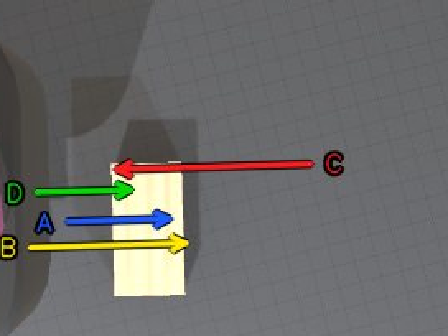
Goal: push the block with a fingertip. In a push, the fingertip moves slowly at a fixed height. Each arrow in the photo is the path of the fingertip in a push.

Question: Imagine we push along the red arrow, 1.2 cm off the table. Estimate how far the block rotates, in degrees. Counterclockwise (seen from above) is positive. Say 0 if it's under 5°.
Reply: 49
